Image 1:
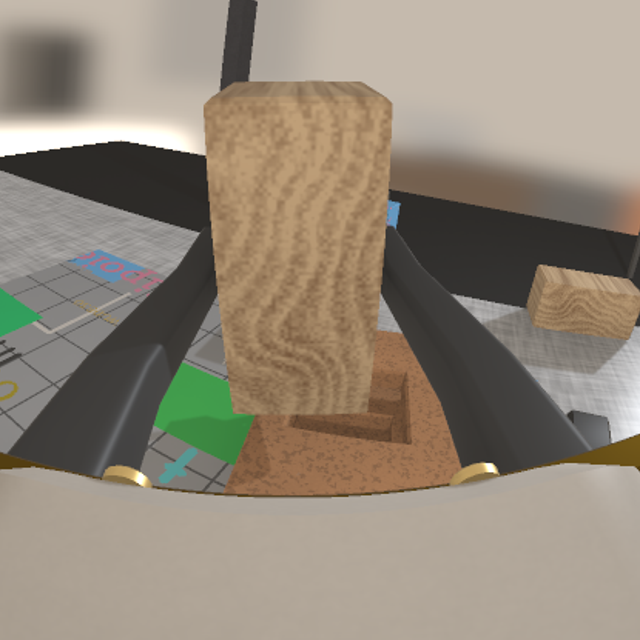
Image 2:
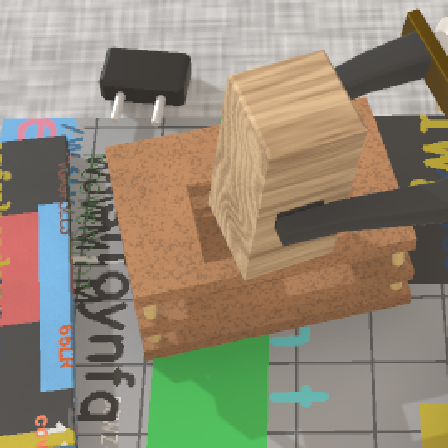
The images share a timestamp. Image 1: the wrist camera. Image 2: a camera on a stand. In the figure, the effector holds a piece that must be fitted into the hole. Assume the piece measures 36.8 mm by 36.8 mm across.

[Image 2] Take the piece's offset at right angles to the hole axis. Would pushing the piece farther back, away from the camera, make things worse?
No
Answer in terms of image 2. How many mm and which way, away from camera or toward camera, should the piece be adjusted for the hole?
16 mm away from the camera.
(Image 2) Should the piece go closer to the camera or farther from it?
Farther
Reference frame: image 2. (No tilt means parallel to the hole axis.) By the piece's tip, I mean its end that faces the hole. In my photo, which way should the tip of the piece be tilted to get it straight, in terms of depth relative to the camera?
Toward the camera
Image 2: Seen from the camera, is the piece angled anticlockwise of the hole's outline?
Yes
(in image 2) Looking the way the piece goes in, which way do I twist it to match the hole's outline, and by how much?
Clockwise, 10°
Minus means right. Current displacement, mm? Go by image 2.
-10 mm
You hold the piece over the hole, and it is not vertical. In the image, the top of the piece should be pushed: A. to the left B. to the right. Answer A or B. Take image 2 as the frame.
A
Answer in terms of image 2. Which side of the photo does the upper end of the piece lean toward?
The right.
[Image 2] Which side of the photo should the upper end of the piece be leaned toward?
The left.
